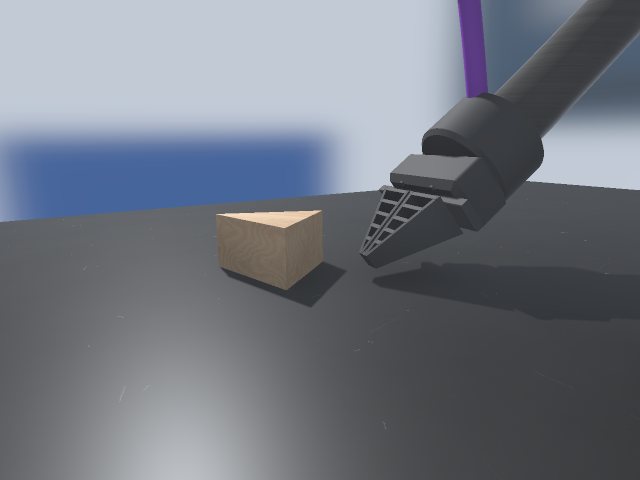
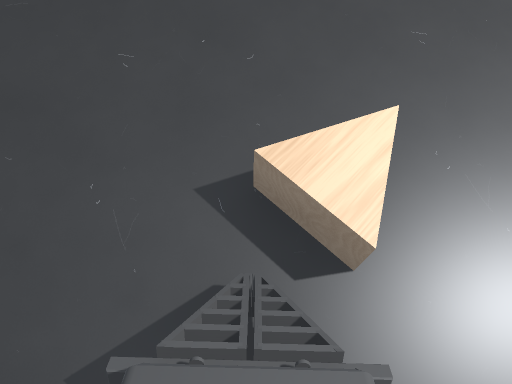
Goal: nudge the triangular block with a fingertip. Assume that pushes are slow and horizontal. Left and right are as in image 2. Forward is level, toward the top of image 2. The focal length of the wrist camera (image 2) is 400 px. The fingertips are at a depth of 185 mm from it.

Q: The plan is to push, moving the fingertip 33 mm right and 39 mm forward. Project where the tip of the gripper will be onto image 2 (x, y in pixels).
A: (317, 204)

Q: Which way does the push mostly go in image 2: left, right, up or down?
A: up

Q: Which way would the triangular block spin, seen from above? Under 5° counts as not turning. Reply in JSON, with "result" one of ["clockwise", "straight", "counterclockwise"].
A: {"result": "straight"}
